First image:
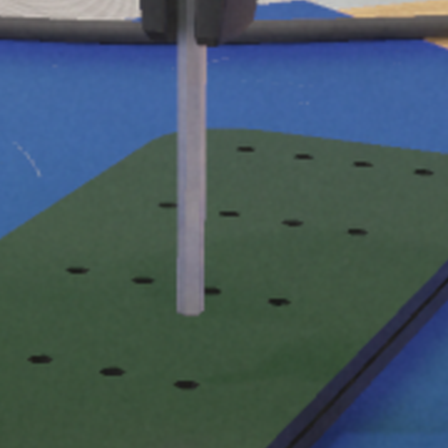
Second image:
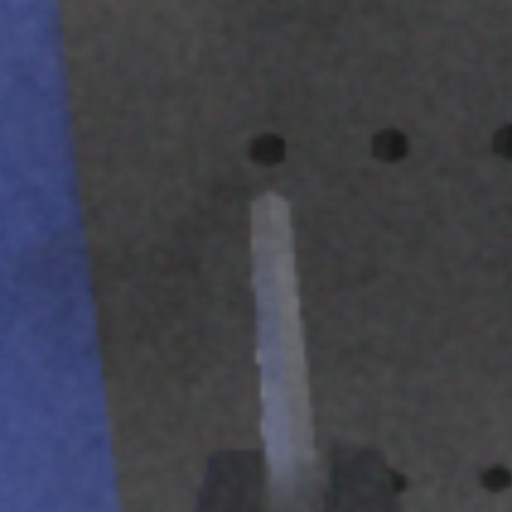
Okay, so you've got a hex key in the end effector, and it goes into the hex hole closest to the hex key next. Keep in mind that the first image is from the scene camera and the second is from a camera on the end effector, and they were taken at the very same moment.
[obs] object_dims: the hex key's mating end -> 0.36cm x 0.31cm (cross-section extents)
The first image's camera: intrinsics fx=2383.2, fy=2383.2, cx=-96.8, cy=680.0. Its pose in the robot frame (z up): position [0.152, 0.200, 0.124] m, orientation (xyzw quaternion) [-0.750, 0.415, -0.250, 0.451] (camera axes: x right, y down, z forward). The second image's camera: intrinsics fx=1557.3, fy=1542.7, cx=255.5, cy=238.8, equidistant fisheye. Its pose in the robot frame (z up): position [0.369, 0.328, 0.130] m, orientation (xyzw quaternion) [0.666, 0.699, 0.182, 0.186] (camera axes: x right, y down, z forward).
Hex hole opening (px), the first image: (186, 384)
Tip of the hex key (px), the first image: (190, 312)
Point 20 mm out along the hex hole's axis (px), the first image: (195, 242)
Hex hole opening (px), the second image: (266, 149)
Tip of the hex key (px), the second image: (268, 210)
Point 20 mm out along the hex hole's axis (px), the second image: (263, 266)
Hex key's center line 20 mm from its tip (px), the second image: (280, 343)
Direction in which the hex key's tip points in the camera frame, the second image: [-0.03, -0.50, 0.87]
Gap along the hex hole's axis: 10.0 mm
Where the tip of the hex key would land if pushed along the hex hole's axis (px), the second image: (270, 155)
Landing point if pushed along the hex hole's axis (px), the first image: (186, 383)

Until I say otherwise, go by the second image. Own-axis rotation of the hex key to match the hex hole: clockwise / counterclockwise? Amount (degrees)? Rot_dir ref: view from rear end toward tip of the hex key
Unclear from this view: probably between 4 deg clockwise and 28 deg counterclockwise. A closer look or another angle would help.

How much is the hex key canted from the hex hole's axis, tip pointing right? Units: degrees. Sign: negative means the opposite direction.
-3

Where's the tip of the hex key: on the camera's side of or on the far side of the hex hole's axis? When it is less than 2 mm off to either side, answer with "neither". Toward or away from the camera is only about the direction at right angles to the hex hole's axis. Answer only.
neither

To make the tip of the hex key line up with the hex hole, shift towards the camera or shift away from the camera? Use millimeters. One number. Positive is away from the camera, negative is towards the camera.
-0.5
